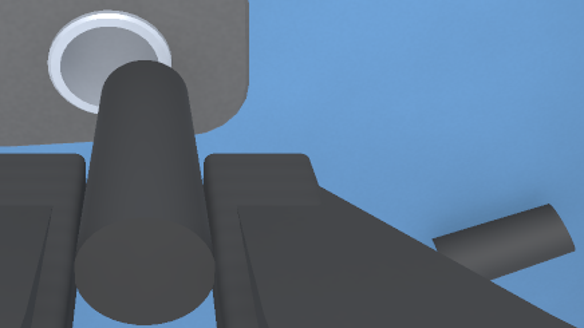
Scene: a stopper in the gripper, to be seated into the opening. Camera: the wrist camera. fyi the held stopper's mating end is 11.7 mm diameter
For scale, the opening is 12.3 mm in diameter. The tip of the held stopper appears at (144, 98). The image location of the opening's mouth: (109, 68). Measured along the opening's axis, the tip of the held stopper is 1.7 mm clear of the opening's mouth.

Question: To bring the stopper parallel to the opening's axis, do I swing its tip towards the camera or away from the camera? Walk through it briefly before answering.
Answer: If it were straight, the stopper would be seen about 38° from end-on
It's seen about 33° from end-on
Its back end leans 38 - 33 = 5° towards the camera, so its tip points away from the camera
Answer: towards

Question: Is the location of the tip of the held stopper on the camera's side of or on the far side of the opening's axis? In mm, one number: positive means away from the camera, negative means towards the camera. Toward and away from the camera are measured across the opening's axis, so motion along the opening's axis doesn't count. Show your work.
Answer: Tip at (144, 98), opening at (109, 68)
Gap along the axis ≈ 1.7 mm
Pushed straight in, it lands at (144, 90)
Its miss has a component of 20.6 px away from the camera
Scale that way ≈ 6.48 px/mm
Offset = 20.6 / 6.48 = 3.2 mm
Answer: 3.2

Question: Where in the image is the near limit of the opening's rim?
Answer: (110, 26)

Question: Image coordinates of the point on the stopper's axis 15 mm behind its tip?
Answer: (144, 177)

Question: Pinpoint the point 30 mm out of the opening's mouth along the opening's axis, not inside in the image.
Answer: (94, 274)
